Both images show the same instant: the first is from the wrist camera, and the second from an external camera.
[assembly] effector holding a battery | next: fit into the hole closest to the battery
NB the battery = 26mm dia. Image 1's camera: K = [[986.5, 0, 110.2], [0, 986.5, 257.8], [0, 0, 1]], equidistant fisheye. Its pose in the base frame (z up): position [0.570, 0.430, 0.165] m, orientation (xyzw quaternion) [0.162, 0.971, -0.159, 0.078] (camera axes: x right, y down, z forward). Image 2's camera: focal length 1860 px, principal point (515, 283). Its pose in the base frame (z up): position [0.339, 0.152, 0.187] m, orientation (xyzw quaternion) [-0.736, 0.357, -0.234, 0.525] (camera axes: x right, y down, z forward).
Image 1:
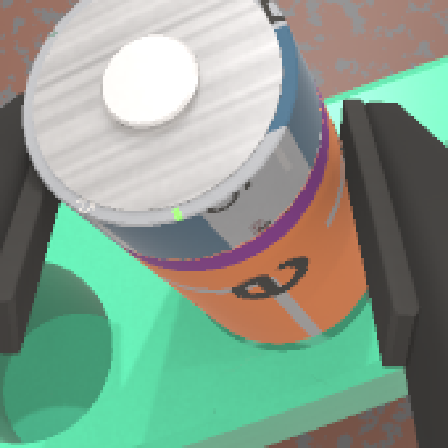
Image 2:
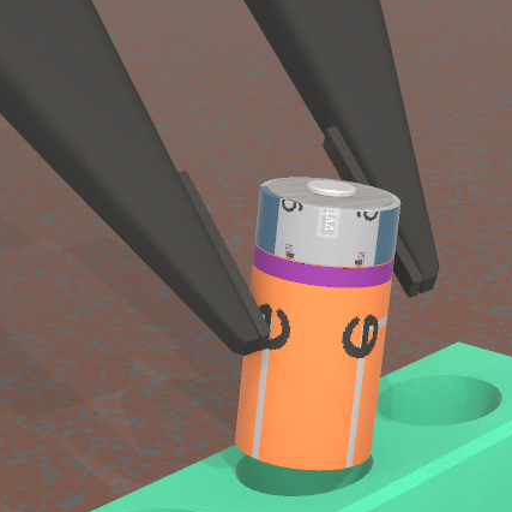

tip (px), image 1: (281, 248)
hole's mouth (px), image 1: (283, 256)
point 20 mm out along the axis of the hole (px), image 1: (276, 207)
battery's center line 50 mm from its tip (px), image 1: (152, 84)
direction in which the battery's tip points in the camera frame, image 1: [0.38, 0.28, 0.88]
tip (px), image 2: (303, 447)
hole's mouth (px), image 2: (304, 465)
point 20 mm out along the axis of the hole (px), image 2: (297, 368)
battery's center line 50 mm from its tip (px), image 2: (331, 192)
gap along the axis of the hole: 0.38 cm
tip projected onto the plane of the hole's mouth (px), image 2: (304, 465)
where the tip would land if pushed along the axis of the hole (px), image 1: (282, 256)
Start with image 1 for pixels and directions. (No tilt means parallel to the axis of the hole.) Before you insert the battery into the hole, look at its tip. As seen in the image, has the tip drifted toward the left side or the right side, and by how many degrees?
The right side, 10.7 degrees
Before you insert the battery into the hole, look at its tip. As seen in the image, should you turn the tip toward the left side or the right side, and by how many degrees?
The left side, 10.7 degrees
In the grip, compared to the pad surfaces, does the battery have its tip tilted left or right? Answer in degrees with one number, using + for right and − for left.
17.7
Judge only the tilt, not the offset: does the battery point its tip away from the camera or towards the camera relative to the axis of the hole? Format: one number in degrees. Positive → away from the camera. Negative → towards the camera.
-1.4
